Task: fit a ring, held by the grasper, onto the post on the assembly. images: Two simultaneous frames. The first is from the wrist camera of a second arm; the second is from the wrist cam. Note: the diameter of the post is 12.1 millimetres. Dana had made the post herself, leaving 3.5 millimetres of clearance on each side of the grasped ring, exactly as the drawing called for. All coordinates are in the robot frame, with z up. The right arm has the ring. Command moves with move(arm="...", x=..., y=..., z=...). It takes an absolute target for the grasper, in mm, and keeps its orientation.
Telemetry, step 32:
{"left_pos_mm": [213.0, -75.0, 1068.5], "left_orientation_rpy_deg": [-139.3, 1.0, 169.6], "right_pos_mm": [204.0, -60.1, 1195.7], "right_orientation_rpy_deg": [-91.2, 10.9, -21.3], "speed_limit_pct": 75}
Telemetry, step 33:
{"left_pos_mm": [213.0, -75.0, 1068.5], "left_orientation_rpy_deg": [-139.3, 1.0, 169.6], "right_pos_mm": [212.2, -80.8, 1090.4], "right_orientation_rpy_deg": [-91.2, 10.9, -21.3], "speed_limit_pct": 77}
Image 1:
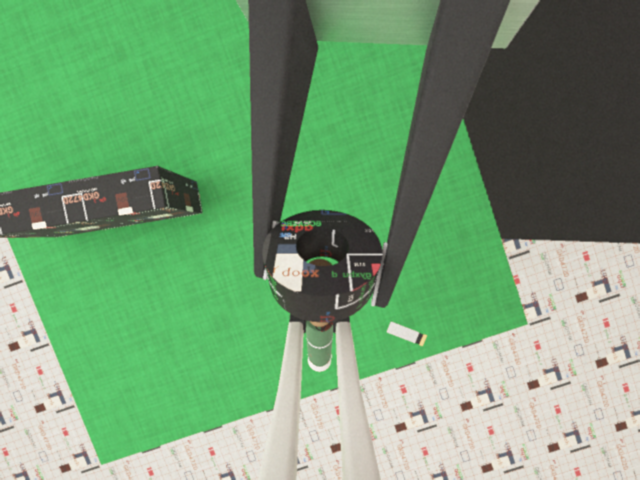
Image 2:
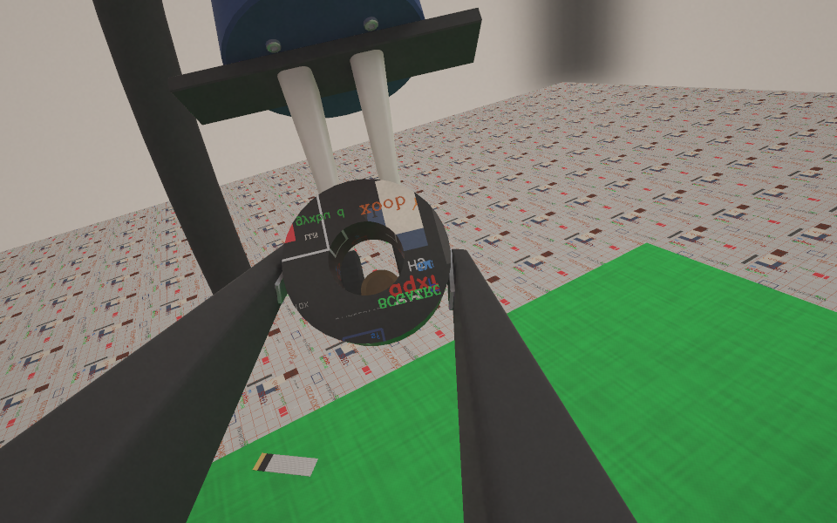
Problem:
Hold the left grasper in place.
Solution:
move(arm="left", x=213.0, y=-75.0, z=1068.5)
